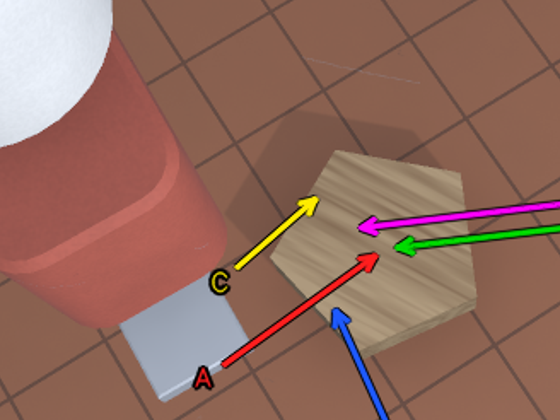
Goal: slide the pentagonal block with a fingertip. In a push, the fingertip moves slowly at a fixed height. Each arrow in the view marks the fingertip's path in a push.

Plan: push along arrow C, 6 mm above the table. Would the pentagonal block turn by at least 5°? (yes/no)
yes
